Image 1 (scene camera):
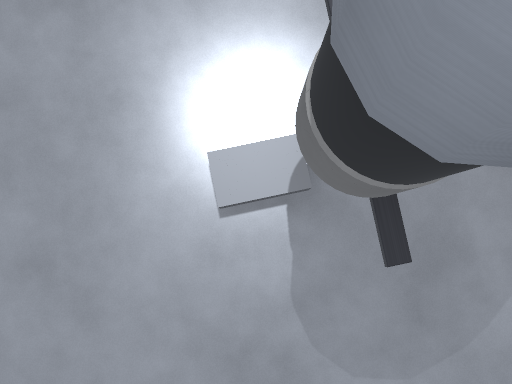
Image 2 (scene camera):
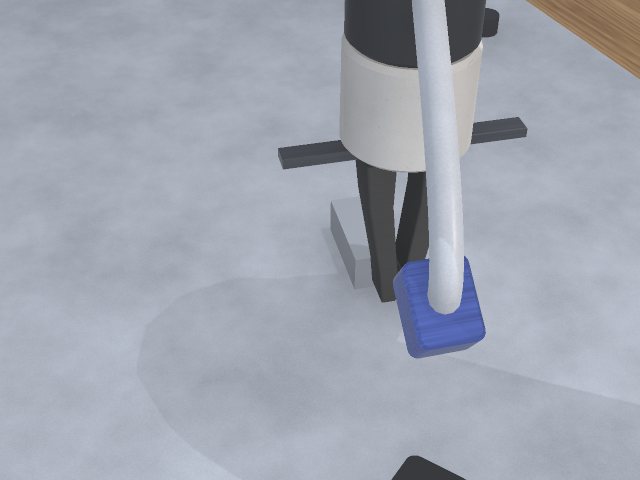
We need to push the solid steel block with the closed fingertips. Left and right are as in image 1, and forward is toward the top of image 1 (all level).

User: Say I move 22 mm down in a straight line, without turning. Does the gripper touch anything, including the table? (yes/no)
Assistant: yes
